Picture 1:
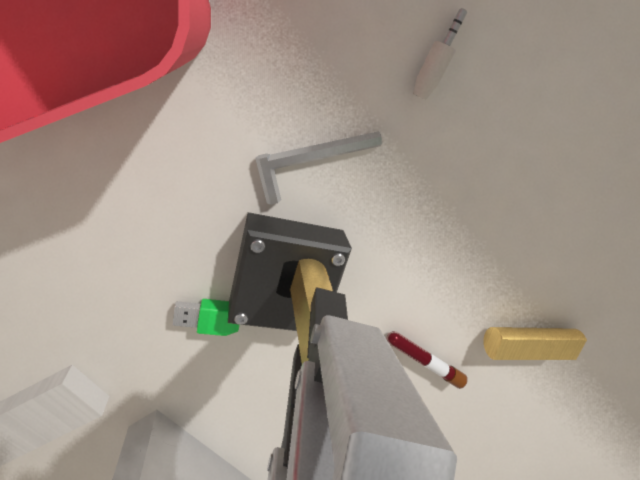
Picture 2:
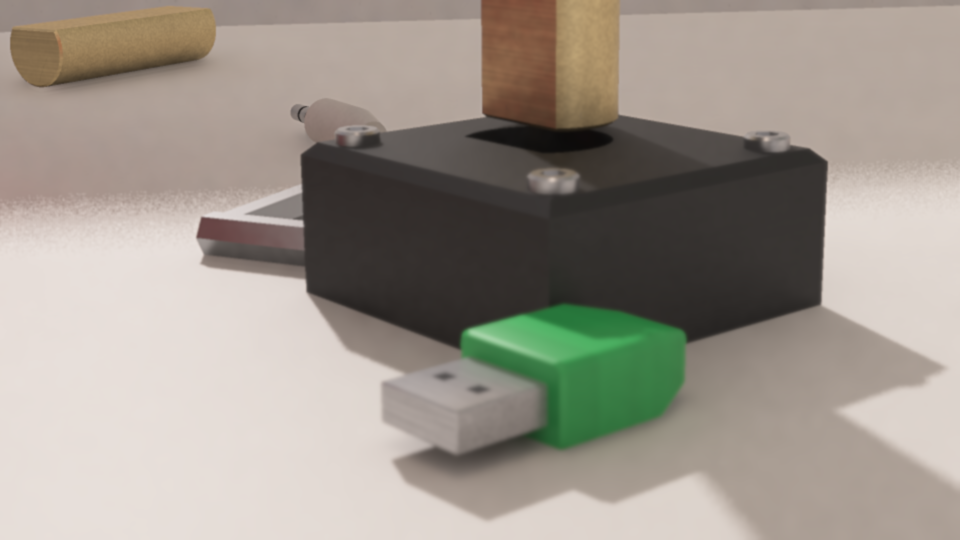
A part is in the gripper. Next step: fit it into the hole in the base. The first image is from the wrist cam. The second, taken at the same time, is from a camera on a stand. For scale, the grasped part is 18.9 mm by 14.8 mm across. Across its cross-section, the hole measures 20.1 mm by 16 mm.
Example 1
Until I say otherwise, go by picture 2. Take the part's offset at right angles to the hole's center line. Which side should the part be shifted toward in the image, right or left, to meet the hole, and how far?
Left, 1.5 mm
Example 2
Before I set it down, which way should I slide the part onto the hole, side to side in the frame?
Left
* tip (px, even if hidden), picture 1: [306, 276]
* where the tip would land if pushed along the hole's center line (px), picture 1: [305, 274]
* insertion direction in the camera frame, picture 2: [0.01, 0.97, 0.26]
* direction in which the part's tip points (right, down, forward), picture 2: [0.01, 0.96, 0.26]
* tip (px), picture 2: [548, 120]
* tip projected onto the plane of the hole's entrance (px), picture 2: [548, 130]
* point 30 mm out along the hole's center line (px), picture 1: [299, 321]
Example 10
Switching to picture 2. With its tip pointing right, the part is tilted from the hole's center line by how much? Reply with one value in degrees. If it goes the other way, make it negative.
-0.2
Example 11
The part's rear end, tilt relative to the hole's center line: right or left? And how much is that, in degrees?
right, 0.2 deg
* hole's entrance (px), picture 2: [537, 139]
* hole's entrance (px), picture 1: [292, 279]
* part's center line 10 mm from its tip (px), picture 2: [548, 46]
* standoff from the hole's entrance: 0.0015 m
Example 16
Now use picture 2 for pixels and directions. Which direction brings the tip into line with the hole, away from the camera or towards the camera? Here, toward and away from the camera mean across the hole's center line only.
towards
